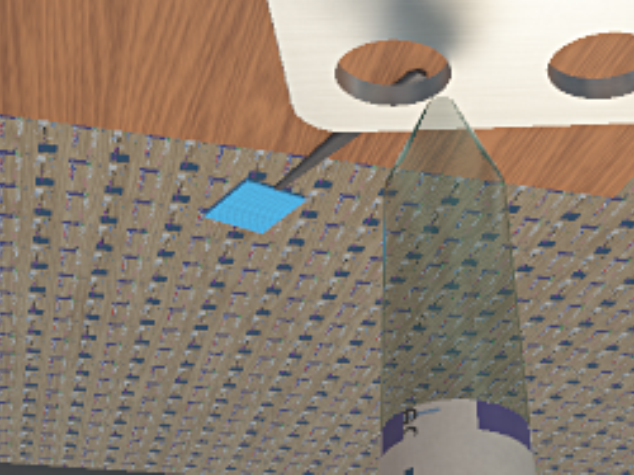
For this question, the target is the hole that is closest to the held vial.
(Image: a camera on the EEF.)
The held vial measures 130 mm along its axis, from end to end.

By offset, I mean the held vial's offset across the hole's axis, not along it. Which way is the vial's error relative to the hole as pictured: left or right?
Right

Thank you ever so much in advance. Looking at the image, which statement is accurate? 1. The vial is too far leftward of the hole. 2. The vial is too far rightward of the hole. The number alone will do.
2

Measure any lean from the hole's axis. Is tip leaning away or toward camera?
away
